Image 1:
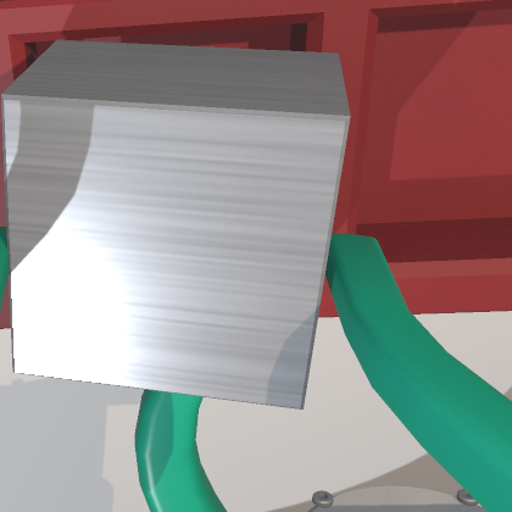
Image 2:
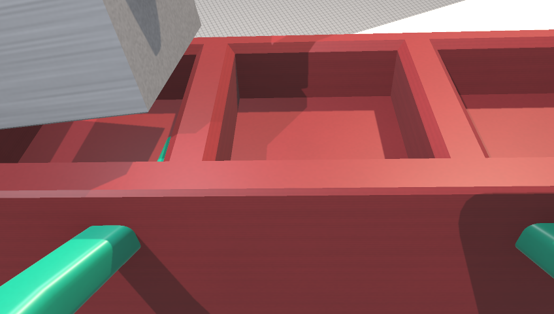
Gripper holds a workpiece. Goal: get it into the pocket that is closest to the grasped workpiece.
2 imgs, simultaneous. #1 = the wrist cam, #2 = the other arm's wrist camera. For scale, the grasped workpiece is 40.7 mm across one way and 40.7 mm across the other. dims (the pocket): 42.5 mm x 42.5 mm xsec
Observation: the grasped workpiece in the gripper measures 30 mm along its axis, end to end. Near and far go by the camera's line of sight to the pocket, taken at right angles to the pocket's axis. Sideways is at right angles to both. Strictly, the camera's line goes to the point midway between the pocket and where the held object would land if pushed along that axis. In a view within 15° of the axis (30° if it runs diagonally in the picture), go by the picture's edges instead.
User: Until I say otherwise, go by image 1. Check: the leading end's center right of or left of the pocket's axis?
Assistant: Right
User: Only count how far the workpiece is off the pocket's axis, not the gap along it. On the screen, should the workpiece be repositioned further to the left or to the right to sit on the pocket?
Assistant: It should be repositioned further to the left.
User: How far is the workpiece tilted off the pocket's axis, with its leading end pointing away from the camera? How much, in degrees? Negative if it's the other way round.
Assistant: 5
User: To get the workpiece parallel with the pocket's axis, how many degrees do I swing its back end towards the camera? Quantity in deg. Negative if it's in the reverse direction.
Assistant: -5
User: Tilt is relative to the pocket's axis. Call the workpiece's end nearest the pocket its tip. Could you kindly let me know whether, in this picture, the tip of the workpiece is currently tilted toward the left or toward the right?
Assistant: The tip is tilted toward the right.
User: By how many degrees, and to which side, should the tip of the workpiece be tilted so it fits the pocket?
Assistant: 8° to the left
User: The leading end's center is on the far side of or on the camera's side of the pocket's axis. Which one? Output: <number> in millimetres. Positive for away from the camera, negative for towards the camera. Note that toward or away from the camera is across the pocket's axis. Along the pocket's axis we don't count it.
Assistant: -0.4
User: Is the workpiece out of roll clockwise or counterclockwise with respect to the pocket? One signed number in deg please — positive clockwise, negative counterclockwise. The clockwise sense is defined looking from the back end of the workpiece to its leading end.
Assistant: 4
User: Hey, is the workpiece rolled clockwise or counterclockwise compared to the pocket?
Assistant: Clockwise
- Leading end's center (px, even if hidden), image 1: [184, 176]
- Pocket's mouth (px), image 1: [167, 167]
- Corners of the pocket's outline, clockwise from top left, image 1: [22, 46], [309, 26], [293, 272], [50, 282]
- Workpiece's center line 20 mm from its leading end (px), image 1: [169, 229]
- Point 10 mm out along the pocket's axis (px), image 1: [169, 195]
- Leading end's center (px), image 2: [94, 74]
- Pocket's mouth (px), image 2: [89, 94]
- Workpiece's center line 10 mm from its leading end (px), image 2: [75, 32]
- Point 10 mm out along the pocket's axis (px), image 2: [75, 55]
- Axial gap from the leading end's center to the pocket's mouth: 4.8 mm
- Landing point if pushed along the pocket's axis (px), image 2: [101, 93]
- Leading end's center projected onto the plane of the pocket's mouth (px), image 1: [183, 163]
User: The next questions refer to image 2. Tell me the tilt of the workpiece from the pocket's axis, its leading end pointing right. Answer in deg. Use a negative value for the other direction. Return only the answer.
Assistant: 6
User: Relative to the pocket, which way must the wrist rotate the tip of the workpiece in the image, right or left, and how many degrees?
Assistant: Left, 6 degrees
